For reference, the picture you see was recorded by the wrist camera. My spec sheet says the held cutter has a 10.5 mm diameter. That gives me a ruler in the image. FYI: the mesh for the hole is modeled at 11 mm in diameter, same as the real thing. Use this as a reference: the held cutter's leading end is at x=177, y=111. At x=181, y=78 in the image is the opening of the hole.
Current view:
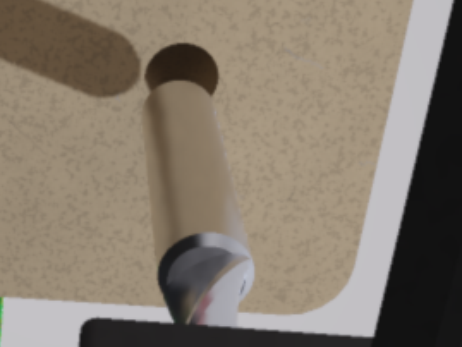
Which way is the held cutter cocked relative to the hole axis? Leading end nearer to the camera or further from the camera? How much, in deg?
0°
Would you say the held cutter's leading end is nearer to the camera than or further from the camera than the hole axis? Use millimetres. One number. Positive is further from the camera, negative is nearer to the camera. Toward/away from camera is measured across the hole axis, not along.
2
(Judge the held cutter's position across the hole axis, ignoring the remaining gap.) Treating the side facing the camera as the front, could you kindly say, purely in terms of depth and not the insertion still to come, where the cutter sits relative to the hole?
Behind it
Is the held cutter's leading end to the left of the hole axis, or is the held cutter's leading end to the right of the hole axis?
Left
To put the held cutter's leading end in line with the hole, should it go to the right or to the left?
Right
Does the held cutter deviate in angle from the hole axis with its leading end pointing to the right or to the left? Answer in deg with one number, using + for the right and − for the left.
1
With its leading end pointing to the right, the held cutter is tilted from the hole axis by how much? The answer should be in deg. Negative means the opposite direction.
1
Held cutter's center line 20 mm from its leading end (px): x=188, y=175
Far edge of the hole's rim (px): x=189, y=111
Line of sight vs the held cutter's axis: 24°
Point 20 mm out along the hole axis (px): x=195, y=133
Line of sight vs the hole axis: 22°
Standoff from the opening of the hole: 6 mm
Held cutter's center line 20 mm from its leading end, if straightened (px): x=191, y=173
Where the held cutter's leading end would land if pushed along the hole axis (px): x=174, y=94
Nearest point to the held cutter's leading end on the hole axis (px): x=185, y=94
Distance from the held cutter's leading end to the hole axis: 3 mm
